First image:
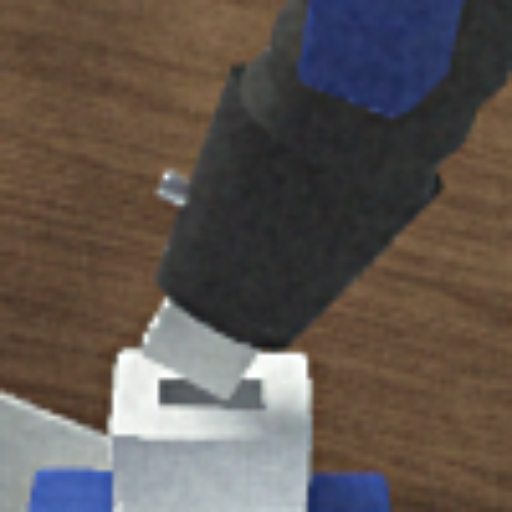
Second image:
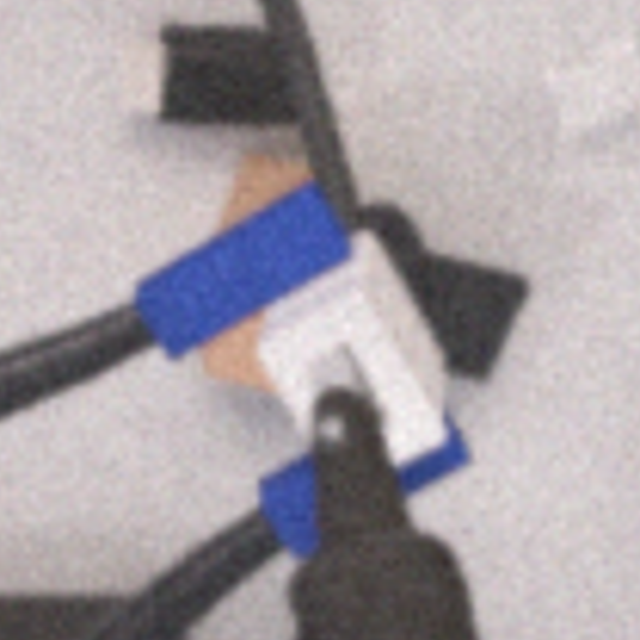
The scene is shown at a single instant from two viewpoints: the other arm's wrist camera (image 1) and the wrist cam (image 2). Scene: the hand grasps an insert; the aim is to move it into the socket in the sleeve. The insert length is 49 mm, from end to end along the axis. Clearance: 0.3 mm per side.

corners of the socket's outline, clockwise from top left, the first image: (159, 378), (264, 379), (265, 408), (157, 407)
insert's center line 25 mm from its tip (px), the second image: (379, 596)
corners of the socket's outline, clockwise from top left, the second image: (309, 362), (346, 342), (393, 422), (356, 442)

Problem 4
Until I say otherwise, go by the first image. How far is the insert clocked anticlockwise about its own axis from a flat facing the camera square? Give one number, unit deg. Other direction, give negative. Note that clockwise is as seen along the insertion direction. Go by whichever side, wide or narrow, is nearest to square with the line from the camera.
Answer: 7
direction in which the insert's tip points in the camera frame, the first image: [-0.45, 0.67, 0.59]
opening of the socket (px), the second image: (351, 392)
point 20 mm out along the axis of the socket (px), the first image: (215, 182)

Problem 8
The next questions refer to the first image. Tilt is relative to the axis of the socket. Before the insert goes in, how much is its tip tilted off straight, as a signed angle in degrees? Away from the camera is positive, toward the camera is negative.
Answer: +4°

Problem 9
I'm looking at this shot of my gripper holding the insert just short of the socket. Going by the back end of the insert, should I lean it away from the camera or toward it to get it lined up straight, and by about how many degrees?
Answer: Away from the camera, 4°

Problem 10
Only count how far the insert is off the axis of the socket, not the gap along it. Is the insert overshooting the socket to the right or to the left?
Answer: left

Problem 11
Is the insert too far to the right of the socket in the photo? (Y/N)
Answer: N

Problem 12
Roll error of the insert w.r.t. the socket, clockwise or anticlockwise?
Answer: clockwise

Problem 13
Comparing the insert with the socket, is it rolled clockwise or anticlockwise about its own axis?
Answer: clockwise

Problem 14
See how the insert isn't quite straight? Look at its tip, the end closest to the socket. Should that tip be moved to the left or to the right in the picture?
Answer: Right
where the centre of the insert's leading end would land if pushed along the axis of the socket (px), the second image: (340, 373)
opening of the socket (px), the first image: (211, 393)
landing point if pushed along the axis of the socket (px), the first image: (186, 392)
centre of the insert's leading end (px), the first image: (186, 366)
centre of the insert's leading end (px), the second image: (339, 383)
